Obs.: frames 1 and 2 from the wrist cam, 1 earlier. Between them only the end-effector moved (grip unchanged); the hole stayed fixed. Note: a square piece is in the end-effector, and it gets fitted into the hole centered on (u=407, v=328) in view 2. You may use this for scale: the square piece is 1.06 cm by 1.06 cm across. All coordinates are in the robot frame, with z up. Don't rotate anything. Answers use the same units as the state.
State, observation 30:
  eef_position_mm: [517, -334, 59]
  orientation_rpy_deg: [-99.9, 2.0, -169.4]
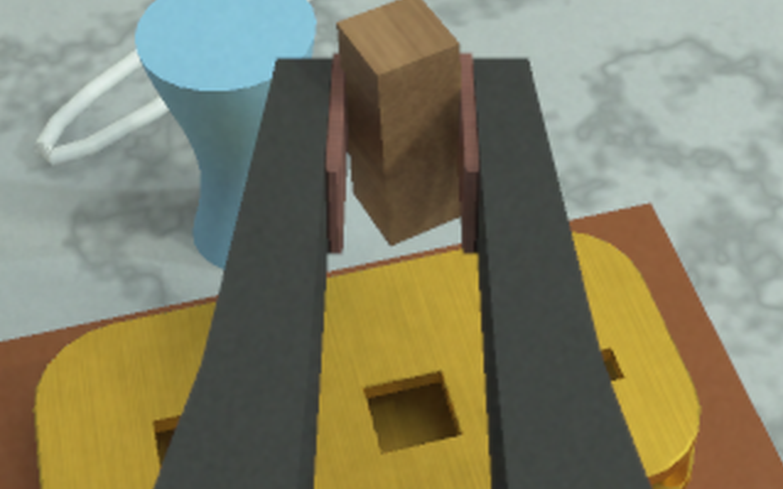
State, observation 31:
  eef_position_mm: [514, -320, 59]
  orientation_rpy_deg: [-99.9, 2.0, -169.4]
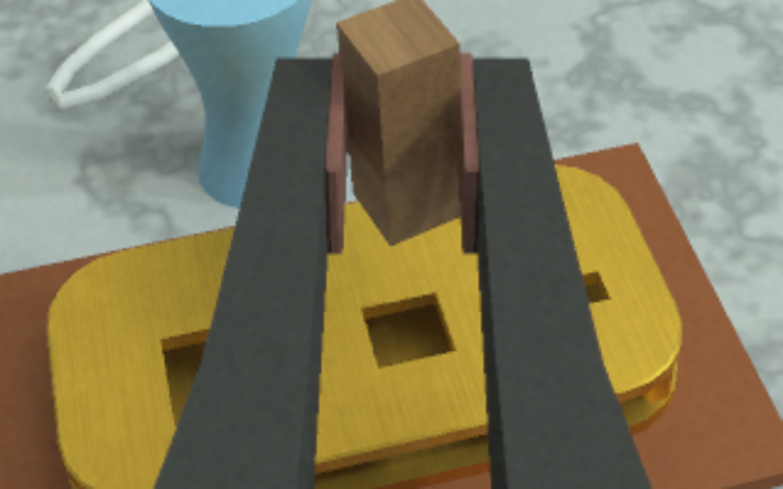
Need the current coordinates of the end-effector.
[514, -320, 59]
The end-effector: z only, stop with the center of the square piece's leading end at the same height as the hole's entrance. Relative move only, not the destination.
[0, 0, -29]
